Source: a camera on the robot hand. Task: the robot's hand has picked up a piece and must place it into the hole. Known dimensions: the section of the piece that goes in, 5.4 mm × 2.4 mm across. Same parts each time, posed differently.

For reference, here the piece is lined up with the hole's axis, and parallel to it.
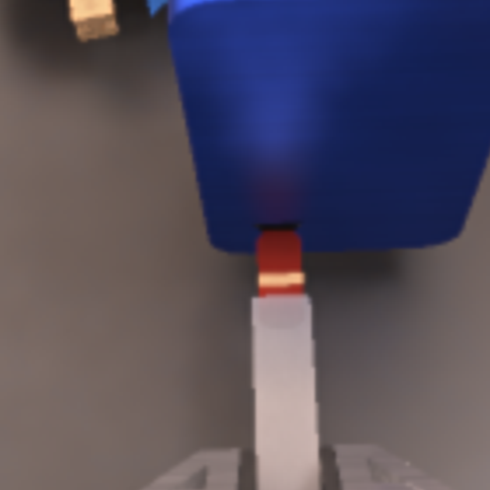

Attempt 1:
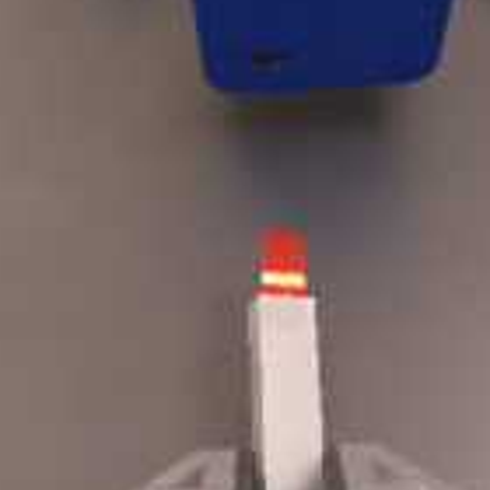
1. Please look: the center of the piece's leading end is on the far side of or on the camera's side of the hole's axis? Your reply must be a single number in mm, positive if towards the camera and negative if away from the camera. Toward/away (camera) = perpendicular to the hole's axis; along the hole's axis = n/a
-1.3
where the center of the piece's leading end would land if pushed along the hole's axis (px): (268, 64)

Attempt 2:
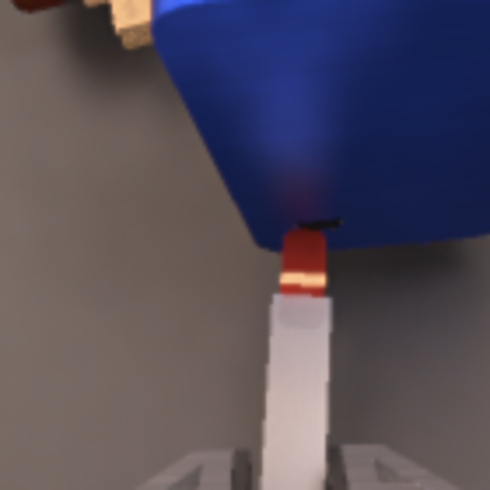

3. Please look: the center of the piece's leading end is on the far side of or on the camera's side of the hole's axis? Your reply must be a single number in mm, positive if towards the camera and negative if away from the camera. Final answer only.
-1.3
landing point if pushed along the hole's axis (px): (305, 229)

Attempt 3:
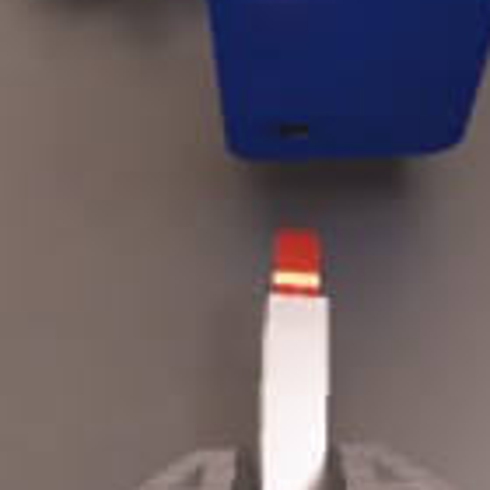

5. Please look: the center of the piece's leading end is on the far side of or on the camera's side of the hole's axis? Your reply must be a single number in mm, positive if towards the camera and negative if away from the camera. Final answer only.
+2.0
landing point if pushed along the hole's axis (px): (291, 124)

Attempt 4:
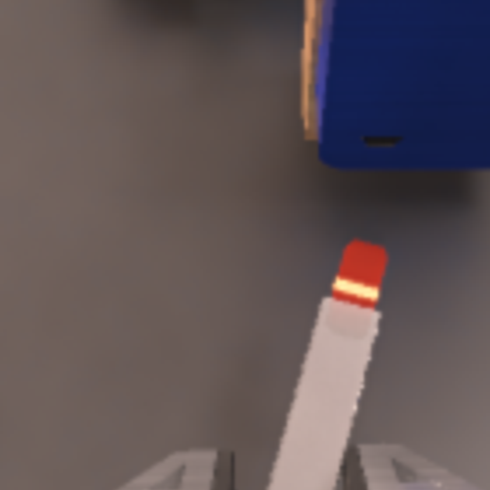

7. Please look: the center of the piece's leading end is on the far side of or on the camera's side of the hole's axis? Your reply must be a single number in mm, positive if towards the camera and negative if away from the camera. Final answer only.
+11.4
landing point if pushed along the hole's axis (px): (359, 103)

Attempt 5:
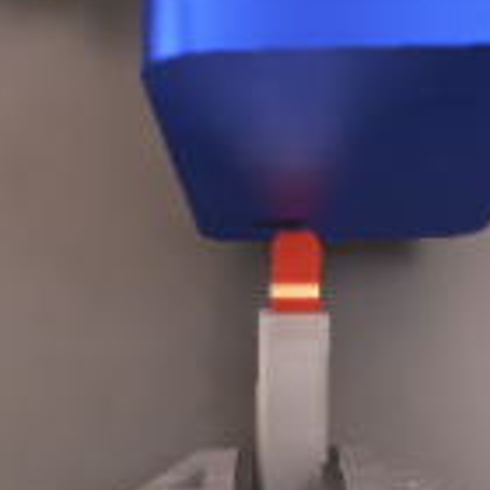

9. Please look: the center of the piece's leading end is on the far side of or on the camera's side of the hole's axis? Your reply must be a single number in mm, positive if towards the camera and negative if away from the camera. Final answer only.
-1.7
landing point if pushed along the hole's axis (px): (293, 227)

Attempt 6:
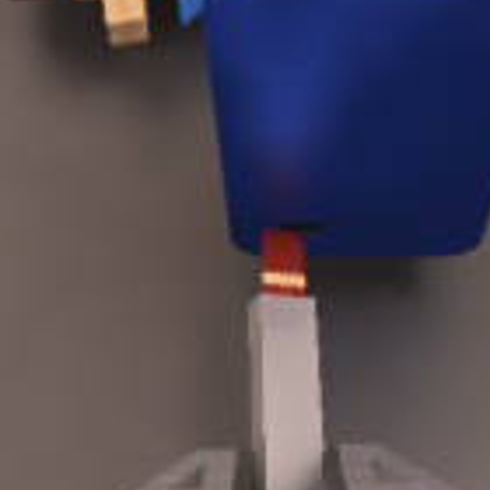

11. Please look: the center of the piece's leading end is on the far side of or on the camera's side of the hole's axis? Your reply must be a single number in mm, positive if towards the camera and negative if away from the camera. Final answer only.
+1.6
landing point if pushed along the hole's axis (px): (278, 222)

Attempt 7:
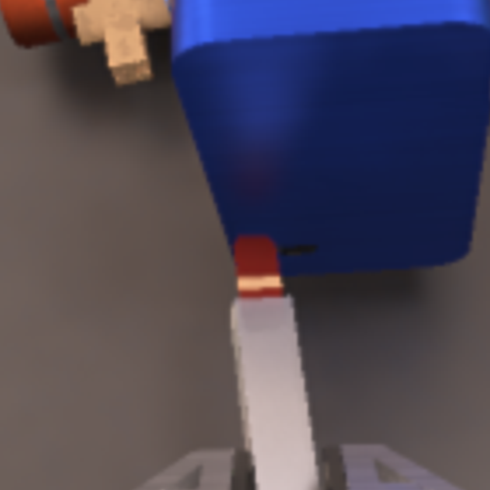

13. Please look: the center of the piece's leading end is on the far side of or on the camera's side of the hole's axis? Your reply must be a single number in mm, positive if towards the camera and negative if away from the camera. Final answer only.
+10.6
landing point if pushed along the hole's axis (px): (251, 219)
